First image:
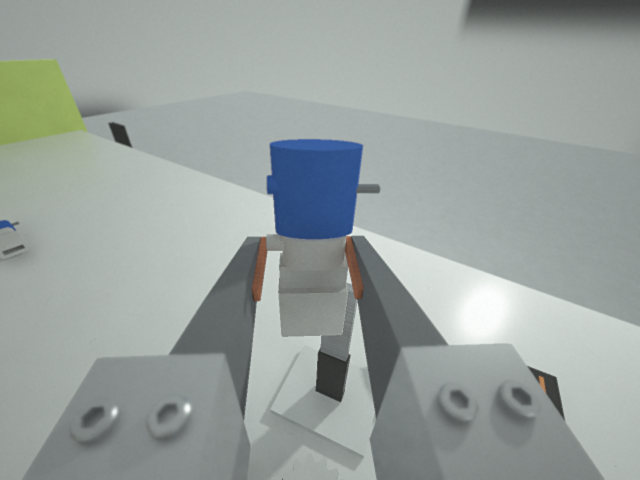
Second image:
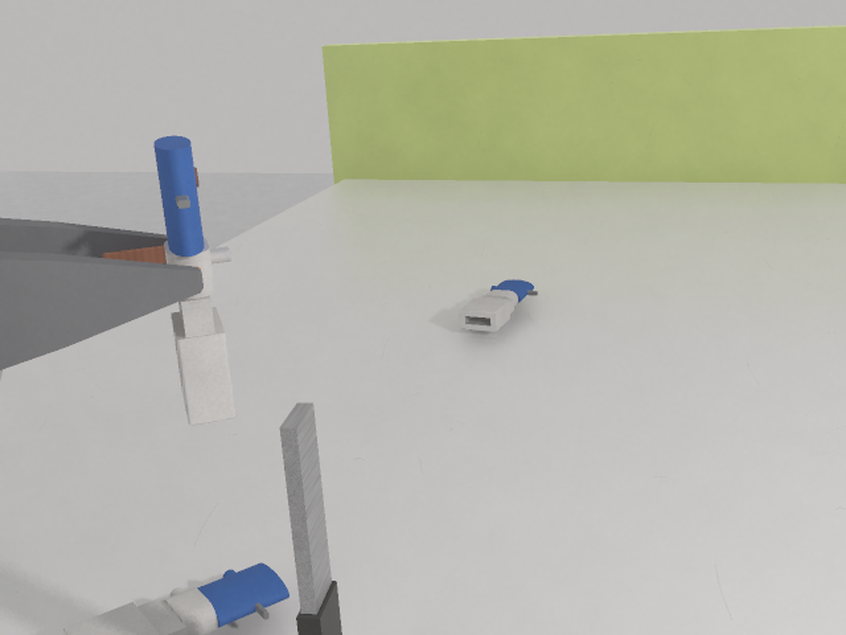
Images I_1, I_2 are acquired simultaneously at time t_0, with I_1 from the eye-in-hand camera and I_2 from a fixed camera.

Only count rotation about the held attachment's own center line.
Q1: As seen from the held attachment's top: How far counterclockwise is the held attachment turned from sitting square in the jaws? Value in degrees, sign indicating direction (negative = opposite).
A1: 0
